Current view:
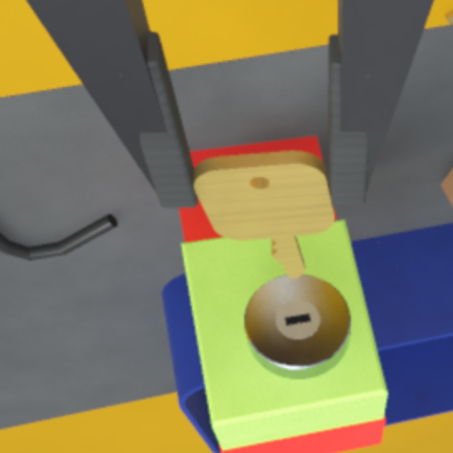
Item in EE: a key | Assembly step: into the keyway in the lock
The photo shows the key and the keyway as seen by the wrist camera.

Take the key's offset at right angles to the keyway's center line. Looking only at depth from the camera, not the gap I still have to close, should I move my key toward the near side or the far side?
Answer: Toward the far side.

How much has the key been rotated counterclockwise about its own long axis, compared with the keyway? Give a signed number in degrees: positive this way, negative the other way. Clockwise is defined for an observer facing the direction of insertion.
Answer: -8

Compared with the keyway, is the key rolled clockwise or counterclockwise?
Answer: Clockwise

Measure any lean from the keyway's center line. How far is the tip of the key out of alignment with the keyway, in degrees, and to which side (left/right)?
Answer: 7 degrees, right

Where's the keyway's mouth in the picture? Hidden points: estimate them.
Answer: (297, 319)

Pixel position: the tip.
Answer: (294, 274)

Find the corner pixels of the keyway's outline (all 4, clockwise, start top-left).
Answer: (284, 317), (309, 313), (311, 321), (286, 325)

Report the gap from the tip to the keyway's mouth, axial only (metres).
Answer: 0.0300 m

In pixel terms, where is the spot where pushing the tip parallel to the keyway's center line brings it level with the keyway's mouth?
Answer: (299, 327)

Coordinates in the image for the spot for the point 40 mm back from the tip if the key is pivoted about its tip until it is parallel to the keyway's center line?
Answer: (284, 175)
